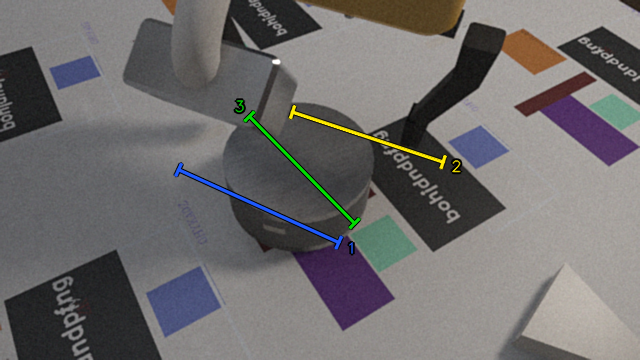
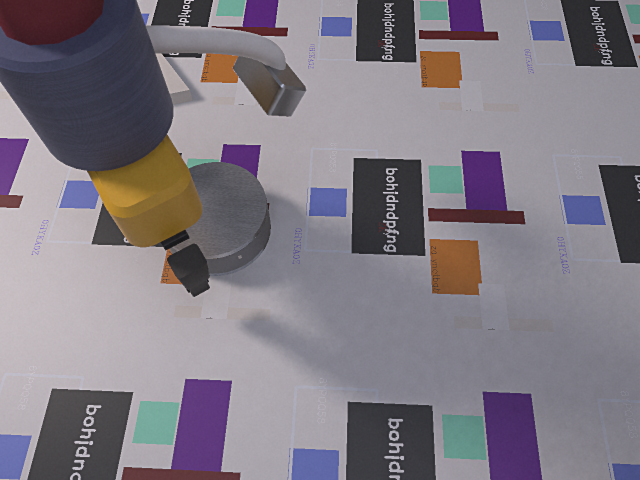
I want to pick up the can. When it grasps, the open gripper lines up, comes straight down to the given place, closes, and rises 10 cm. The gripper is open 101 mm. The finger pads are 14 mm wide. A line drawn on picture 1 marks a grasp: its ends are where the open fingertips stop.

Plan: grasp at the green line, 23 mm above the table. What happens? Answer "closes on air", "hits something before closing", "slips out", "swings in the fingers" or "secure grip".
secure grip

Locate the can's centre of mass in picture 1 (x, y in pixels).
(298, 173)
